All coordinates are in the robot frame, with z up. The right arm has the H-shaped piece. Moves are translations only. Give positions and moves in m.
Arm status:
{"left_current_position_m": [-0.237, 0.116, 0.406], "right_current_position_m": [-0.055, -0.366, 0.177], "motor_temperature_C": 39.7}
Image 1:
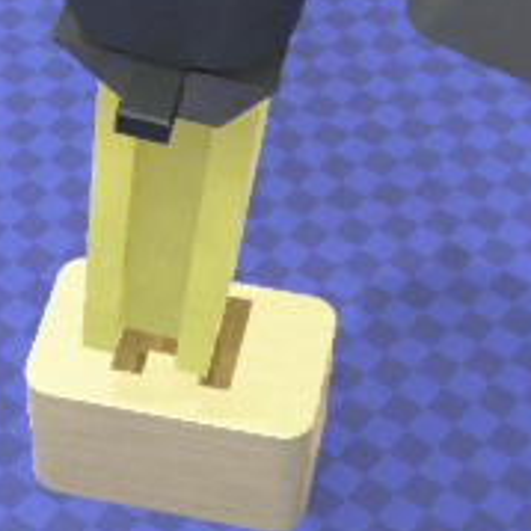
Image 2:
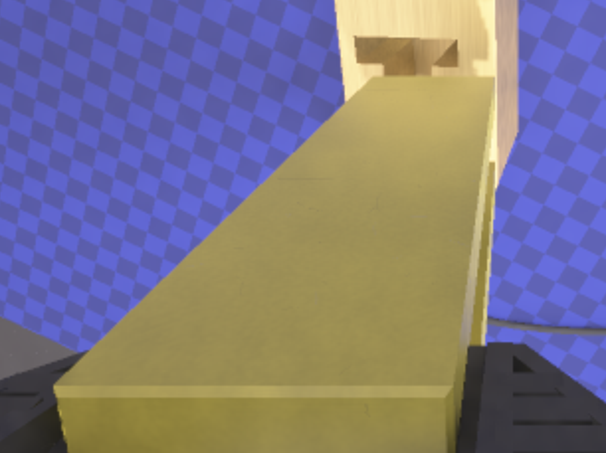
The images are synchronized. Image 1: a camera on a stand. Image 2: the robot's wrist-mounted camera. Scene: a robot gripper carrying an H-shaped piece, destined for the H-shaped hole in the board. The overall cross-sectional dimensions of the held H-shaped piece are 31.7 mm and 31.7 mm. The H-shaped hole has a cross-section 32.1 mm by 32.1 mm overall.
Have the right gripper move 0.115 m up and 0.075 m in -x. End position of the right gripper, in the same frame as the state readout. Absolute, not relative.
[-0.130, -0.366, 0.292]

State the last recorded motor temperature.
39.7 C

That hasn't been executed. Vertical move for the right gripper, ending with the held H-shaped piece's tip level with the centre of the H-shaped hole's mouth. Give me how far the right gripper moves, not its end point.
[0.000, 0.000, -0.027]
